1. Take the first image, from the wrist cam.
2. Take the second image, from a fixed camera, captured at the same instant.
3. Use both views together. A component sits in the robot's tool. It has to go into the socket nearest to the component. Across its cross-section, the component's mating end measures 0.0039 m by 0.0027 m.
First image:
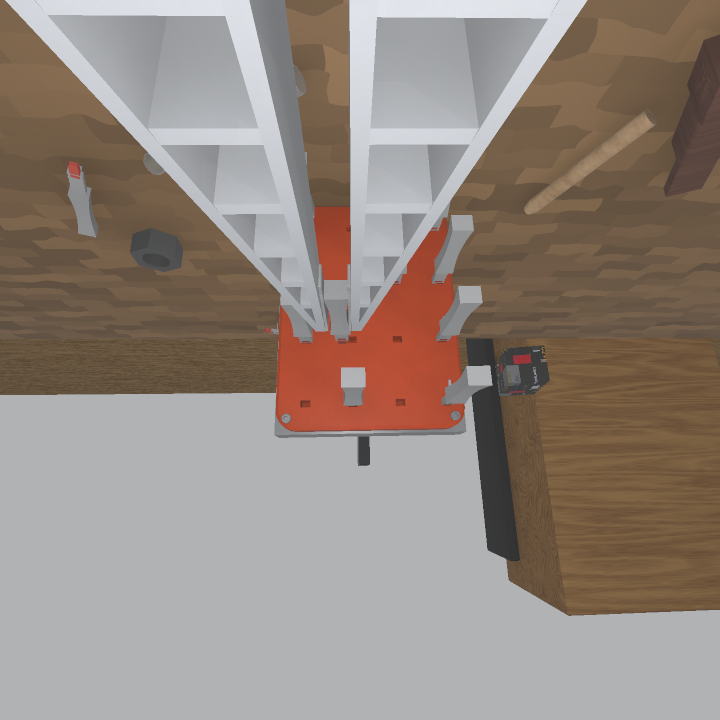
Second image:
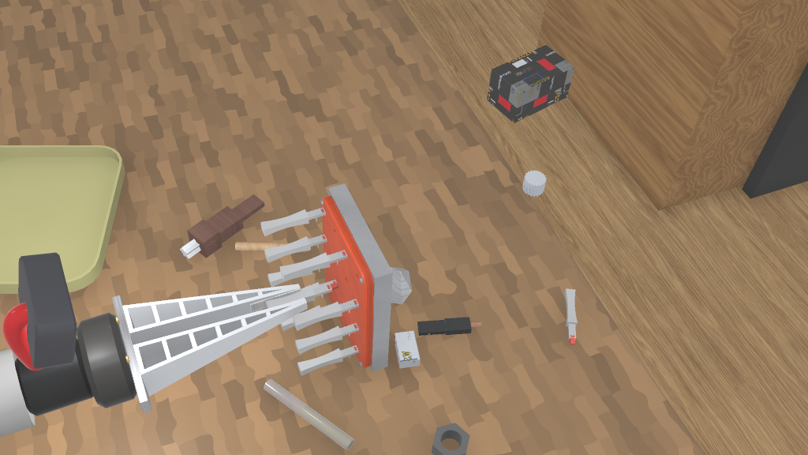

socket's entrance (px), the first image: [352, 339]
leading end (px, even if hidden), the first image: [342, 341]
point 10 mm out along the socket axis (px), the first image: [352, 332]
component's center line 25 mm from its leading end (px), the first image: [339, 321]
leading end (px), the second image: [337, 285]
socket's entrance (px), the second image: [346, 280]
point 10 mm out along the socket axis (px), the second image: [334, 284]
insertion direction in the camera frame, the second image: [0.91, -0.28, 0.30]
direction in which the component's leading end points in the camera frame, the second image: [0.90, -0.29, 0.32]
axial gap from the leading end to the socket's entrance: 9 mm
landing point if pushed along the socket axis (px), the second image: [348, 281]
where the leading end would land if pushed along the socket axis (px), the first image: [342, 347]

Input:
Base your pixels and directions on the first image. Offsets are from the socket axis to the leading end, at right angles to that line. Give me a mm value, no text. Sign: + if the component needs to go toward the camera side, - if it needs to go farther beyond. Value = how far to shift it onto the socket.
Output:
-4

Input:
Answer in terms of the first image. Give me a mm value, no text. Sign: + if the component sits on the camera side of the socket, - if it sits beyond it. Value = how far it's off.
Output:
4

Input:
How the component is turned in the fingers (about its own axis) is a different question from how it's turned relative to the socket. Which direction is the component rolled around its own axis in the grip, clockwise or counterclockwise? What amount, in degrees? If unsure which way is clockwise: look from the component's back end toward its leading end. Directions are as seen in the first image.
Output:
Can't tell exactly from this view: probably between 19 degrees clockwise and 13 degrees counterclockwise. I'd look again from closer, or from another side.

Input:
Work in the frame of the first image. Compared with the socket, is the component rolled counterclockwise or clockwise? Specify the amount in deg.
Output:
Hard to tell from this view: probably between 8 degrees clockwise and 24 degrees counterclockwise. I'd look again from closer, or from another side.
